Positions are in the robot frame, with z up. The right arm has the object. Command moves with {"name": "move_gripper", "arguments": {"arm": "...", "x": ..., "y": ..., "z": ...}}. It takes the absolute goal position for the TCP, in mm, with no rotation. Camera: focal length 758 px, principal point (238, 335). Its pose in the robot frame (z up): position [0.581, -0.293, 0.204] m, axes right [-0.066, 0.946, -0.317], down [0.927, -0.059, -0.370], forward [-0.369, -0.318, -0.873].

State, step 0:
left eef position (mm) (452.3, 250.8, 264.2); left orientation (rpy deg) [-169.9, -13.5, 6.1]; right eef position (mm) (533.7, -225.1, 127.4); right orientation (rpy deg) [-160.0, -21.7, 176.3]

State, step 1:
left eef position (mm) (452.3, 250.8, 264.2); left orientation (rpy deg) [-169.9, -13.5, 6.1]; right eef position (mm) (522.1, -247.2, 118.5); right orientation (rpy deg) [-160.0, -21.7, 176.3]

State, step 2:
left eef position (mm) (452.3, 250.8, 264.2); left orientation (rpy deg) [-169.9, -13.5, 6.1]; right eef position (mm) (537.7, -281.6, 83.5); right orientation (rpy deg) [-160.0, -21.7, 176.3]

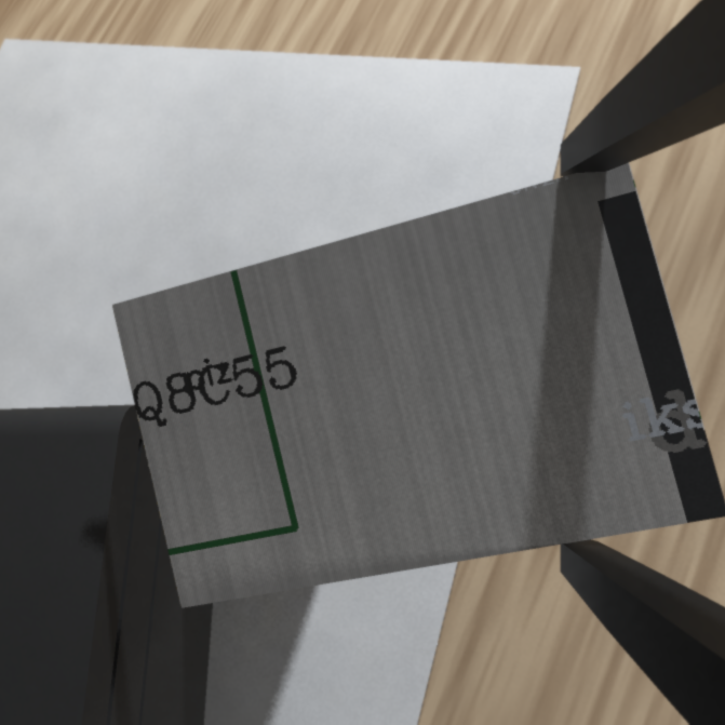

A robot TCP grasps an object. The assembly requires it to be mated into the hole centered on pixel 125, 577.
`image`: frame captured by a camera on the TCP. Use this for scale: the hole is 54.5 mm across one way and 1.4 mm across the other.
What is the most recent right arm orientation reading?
[-160.0, -21.7, 176.3]

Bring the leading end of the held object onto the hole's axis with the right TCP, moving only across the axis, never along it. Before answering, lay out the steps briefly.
Now at (537.7, -281.6, 83.5)
Move by (19.5, 0.0, -19.3)
x: 537.7 + 19.5 = 557.2
y: -281.6 + 0.0 = -281.6
z: 83.5 - 19.3 = 64.2
Final answer: {"name": "move_gripper", "arguments": {"arm": "right", "x": 557.2, "y": -281.6, "z": 64.2}}
